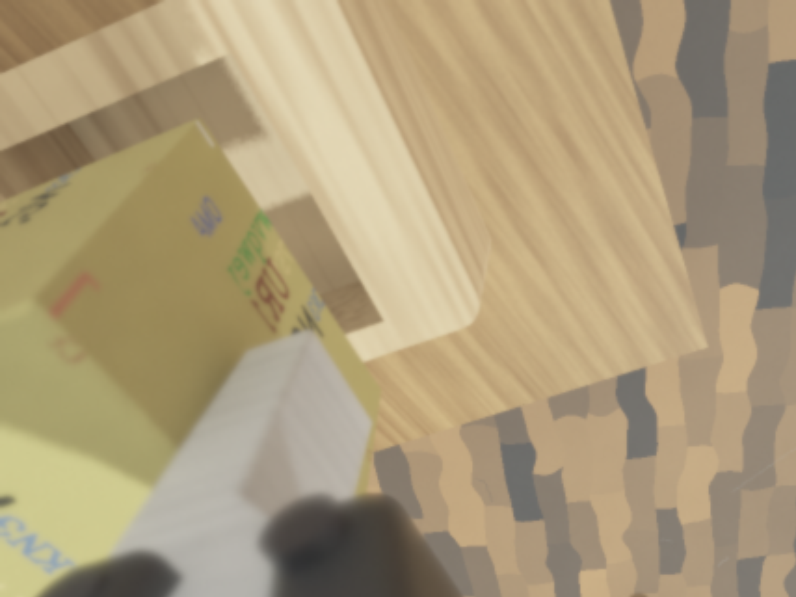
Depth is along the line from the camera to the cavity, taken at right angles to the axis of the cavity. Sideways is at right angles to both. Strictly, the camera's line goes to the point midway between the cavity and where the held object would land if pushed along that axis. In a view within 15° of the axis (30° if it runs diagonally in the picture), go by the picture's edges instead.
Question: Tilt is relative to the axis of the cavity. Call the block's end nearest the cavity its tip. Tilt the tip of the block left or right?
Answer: Right

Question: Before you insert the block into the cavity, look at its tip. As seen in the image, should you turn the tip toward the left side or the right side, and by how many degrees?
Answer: The right side, 5.8 degrees

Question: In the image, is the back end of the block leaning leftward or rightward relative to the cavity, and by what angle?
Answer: Rightward, 5.8°

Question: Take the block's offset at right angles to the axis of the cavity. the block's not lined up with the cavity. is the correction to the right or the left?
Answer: to the left
